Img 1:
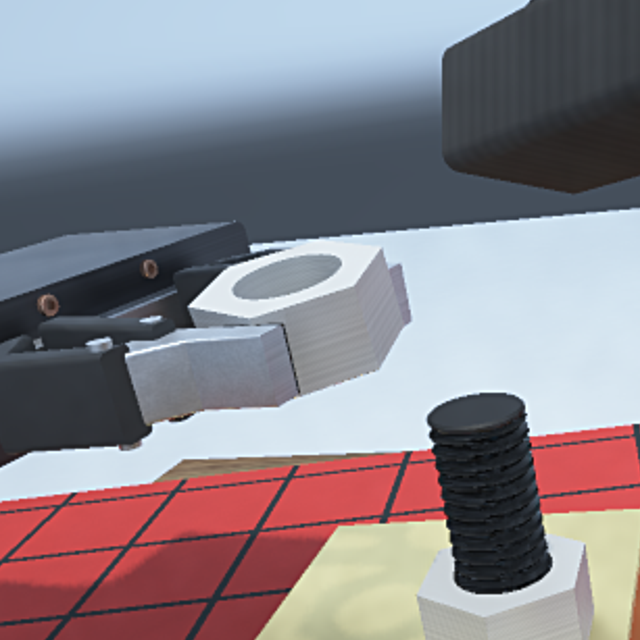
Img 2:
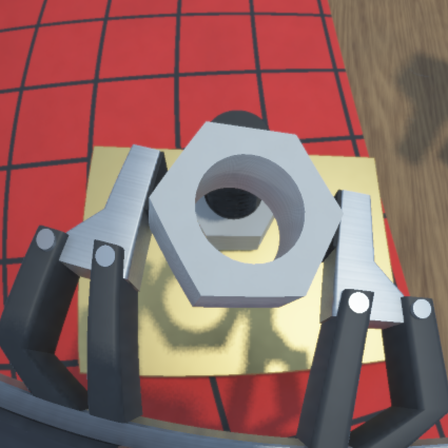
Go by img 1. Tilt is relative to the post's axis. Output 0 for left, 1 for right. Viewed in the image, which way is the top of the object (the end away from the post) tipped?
0

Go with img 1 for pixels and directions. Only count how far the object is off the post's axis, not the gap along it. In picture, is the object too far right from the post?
No

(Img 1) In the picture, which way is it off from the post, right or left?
left

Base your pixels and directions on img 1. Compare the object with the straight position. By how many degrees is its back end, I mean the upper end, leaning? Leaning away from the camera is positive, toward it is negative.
-8.3°

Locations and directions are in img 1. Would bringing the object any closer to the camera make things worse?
No
